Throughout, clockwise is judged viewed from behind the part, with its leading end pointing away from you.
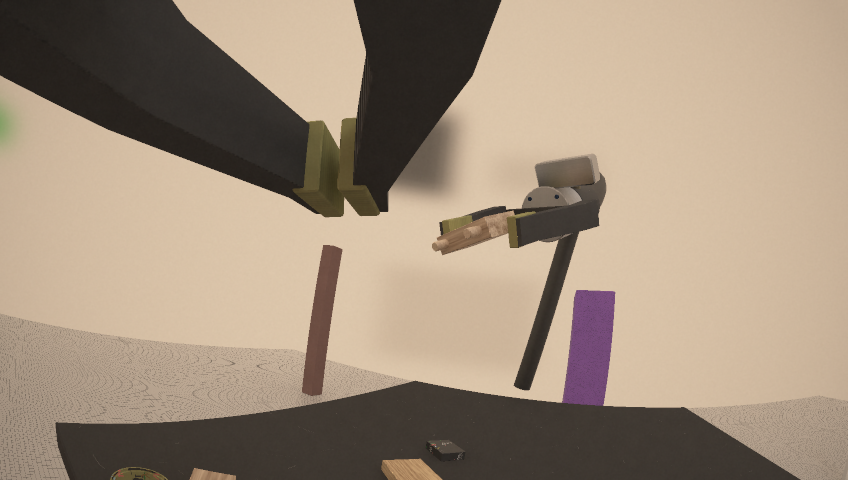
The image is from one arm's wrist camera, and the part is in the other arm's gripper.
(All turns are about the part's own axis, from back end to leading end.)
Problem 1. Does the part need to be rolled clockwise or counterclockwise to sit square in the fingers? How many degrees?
counterclockwise, 16°
